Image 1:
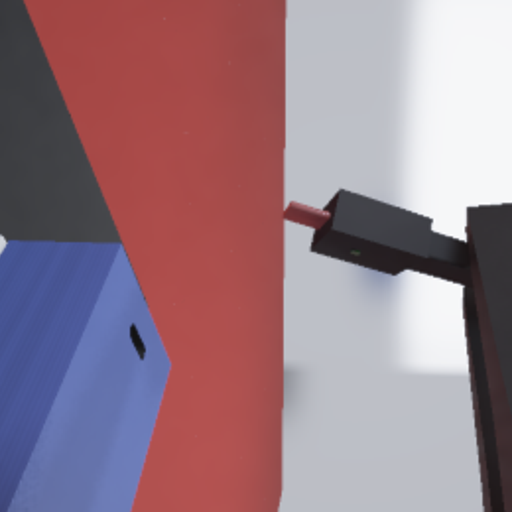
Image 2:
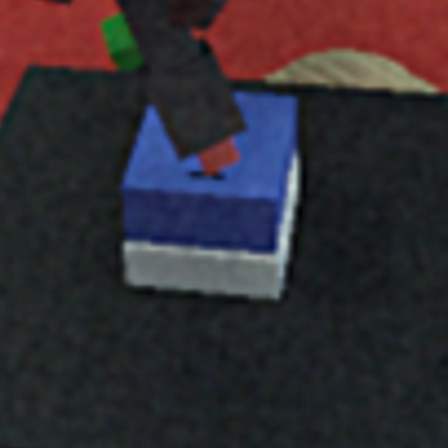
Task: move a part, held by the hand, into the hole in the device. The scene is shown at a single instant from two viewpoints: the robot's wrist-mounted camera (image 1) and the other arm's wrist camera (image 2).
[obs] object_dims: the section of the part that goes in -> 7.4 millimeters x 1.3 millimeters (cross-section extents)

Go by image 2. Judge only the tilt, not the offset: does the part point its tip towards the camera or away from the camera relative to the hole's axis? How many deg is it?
towards, 5 deg
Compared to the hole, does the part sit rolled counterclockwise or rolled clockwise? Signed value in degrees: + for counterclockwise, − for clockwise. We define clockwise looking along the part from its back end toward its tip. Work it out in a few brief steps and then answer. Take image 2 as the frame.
Across its tip, its midline runs from (206, 174) to (239, 158)
Matched to the hole, that would run from (205, 170) to (240, 162)
So it's rolled about 24° counterclockwise
Answer: 24
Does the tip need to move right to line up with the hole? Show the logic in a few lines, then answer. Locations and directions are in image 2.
Tip at (223, 166), hole at (207, 175)
Gap along the axis ≈ 21.5 mm
Pushed straight in, it lands at (224, 250)
Its miss has a component of 15.6 px right
Scale that way ≈ 4.81 px/mm
Offset = 15.6 / 4.81 = 3.2 mm
Answer: no
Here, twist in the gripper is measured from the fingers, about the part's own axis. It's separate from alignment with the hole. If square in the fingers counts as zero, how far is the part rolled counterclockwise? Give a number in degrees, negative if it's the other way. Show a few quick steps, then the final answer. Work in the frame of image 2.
Across its tip, its midline runs from (206, 174) to (239, 158)
Square in the fingers, that would run from (205, 170) to (240, 162)
So it's rolled about 24° counterclockwise
Answer: 24
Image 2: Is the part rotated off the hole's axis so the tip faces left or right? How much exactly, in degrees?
right, 20 deg
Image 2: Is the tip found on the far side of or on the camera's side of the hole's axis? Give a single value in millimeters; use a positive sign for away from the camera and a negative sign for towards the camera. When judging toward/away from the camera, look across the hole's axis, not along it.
-24.3
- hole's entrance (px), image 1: (137, 342)
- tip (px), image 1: (286, 209)
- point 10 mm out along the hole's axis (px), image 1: (201, 343)
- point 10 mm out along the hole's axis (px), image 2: (206, 138)
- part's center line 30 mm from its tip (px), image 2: (163, 38)
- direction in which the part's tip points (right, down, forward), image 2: [0.37, 0.83, 0.42]
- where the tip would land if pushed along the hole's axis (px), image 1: (165, 206)
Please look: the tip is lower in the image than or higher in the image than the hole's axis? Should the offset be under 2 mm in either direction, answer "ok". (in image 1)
higher
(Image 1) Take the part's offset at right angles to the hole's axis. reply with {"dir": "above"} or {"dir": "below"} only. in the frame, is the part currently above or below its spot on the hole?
{"dir": "above"}
